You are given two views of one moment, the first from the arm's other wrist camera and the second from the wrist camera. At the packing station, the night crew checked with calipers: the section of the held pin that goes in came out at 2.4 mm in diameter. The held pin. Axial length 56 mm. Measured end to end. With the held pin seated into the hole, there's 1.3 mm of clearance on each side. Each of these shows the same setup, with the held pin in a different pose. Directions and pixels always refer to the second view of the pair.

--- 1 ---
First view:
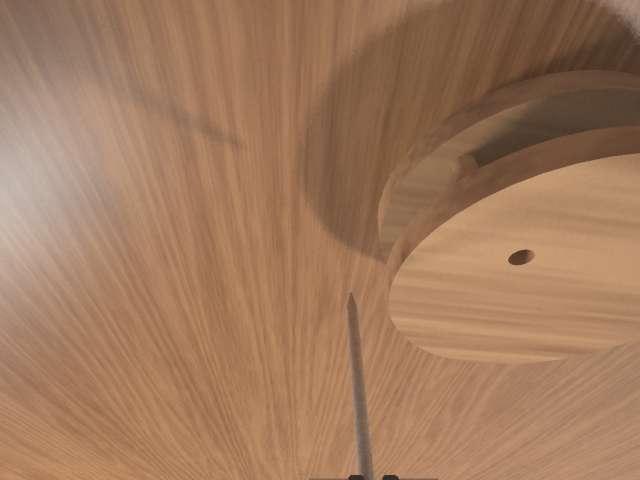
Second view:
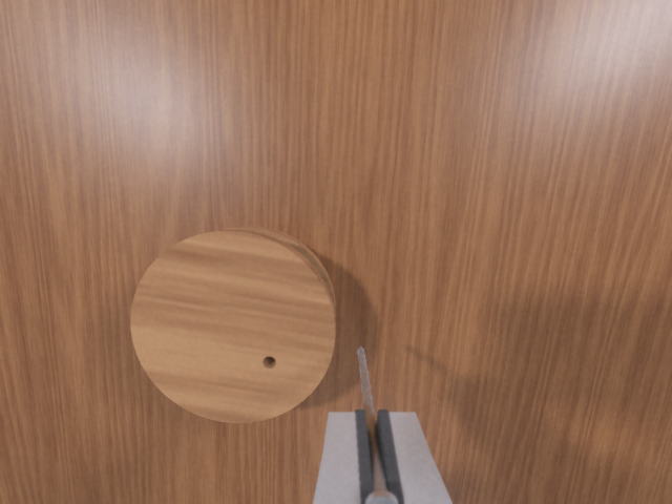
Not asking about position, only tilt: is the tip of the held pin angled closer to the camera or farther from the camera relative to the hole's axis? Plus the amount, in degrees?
1.6° farther

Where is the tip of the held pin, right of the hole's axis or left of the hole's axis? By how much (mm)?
32.2 mm right

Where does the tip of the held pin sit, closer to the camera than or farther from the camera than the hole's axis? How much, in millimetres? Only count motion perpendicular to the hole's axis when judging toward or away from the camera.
13.2 mm closer

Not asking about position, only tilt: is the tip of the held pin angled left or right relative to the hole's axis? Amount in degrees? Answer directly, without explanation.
1.7° right

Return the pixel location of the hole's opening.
(269, 362)

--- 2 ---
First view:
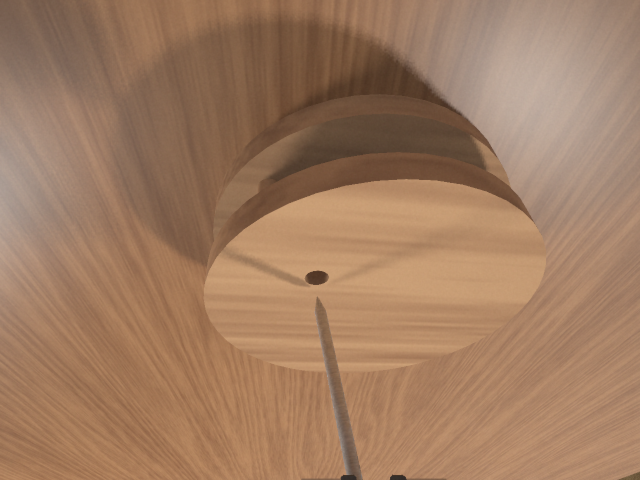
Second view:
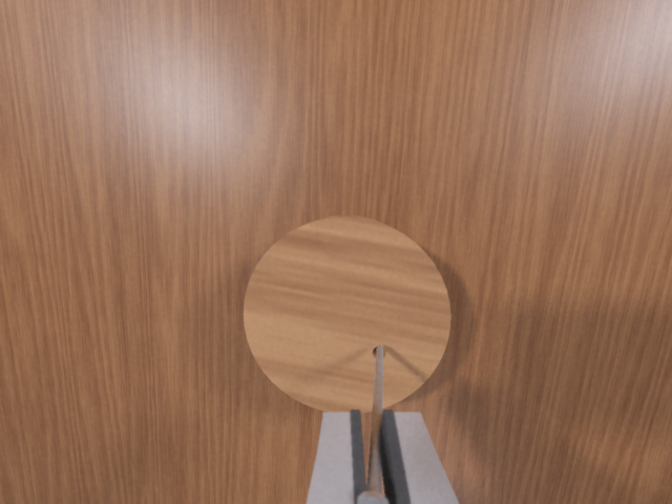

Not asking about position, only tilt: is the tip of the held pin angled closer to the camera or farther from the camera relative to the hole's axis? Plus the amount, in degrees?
1.7° farther

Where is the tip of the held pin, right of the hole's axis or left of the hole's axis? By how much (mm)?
0.8 mm right

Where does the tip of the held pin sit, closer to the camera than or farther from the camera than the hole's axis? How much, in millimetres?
4.0 mm closer

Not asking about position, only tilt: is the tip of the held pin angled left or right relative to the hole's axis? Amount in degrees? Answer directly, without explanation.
6.3° right

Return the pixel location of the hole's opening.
(379, 352)

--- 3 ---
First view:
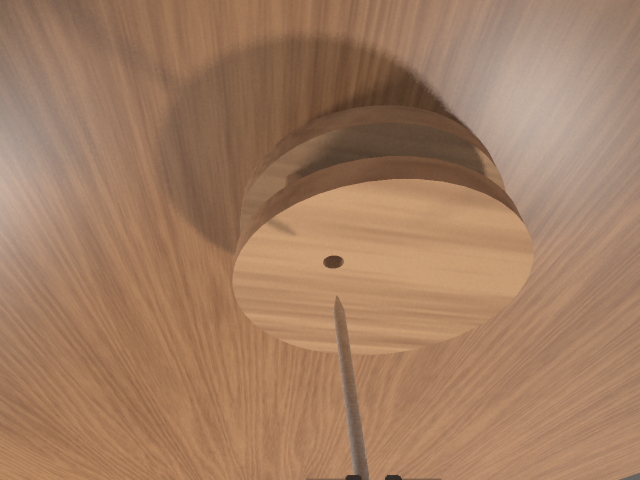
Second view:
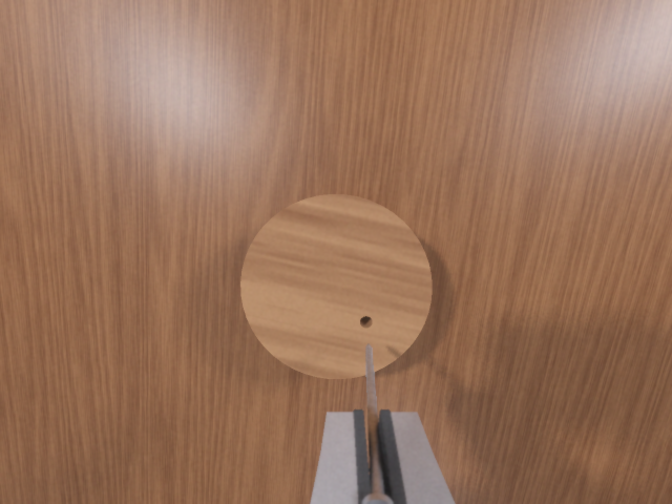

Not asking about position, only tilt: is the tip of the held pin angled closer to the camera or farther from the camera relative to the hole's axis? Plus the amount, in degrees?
0.8° farther

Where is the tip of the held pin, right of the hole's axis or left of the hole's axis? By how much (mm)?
0.6 mm left

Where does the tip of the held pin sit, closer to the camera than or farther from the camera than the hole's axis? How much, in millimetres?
3.0 mm farther

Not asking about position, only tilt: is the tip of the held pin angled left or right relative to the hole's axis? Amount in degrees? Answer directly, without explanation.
3.2° right

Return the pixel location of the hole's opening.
(366, 322)

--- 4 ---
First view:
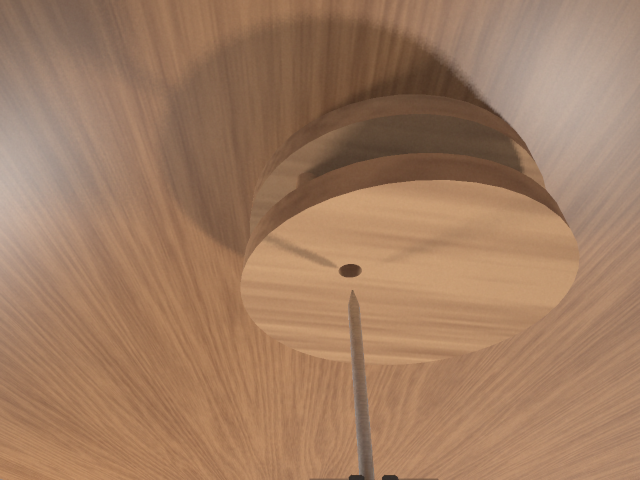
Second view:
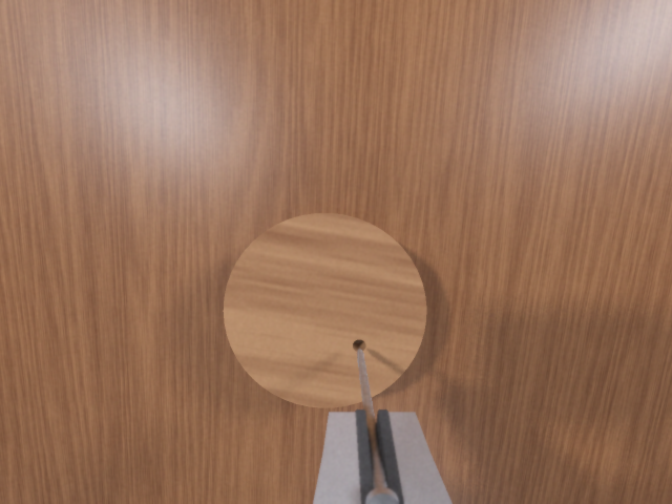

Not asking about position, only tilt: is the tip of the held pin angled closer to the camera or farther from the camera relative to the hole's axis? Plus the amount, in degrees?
2.1° farther

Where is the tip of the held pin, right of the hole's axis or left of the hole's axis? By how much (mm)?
0.1 mm left

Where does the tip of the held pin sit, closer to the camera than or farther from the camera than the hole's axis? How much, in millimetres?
1.1 mm closer

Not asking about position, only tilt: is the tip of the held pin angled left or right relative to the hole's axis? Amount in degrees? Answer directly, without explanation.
0.7° right

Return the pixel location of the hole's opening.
(359, 345)
